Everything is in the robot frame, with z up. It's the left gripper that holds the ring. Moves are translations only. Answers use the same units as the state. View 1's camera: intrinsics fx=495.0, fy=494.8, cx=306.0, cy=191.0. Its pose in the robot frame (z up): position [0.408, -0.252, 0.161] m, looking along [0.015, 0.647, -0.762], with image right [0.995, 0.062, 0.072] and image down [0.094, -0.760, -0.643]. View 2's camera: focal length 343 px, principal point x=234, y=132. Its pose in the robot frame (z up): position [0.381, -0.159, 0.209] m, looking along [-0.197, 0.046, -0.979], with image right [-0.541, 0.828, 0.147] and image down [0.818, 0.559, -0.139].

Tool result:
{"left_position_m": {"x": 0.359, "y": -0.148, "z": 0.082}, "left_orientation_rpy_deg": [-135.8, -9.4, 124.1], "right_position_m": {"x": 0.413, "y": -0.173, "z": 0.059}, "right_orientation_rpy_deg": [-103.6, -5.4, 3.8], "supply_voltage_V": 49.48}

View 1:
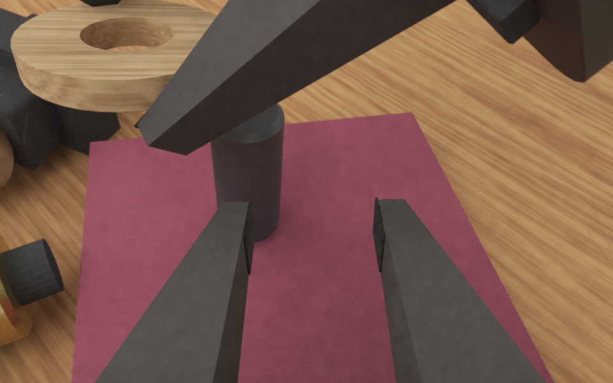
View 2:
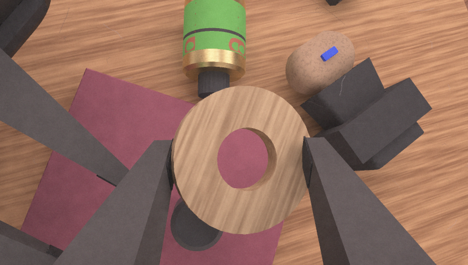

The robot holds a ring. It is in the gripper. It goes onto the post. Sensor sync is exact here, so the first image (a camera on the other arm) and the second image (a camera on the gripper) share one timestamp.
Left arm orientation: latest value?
[-135.8, -9.4, 124.1]
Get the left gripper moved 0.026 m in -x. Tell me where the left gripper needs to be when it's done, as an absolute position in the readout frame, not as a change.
{"x": 0.333, "y": -0.148, "z": 0.082}
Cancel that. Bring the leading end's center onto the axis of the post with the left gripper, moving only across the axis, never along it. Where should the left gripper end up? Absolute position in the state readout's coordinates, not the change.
{"x": 0.388, "y": -0.147, "z": 0.082}
